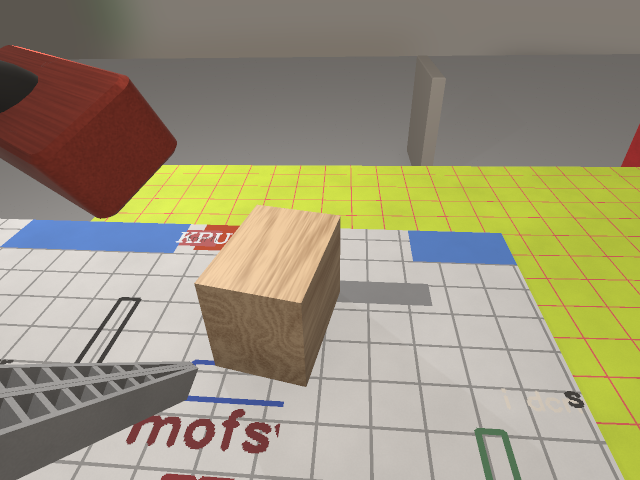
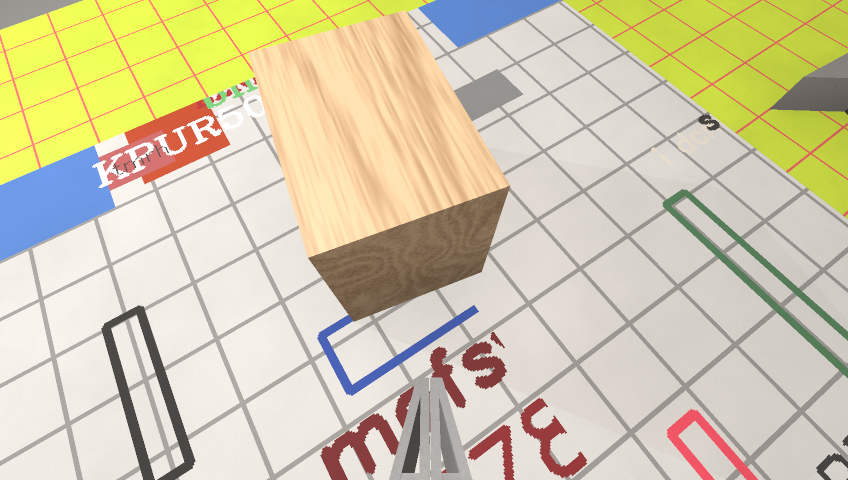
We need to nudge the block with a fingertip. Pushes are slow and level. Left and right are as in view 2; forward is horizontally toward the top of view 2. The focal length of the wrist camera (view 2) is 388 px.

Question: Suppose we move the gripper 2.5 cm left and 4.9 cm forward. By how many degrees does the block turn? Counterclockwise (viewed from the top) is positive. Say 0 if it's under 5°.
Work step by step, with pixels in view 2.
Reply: The push goes from [429, 399] to [354, 243].
In view 2, it goes mostly up.
The center of mass is at [378, 174]. Projected to the push's height, it's at [373, 151].
The push's line passes left of the center of mass.
Pushing up, left of the center of mass, turns it clockwise.
Answer: -8
